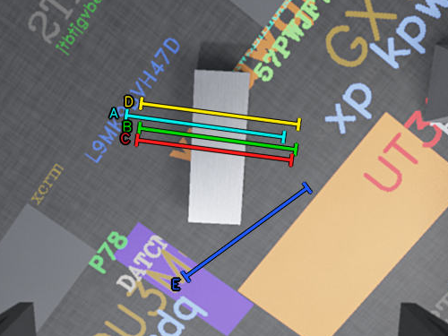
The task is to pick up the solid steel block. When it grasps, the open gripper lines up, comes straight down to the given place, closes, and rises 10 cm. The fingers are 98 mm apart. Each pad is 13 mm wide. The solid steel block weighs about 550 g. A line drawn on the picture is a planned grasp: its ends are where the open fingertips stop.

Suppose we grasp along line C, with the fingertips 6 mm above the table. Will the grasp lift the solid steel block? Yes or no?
Yes
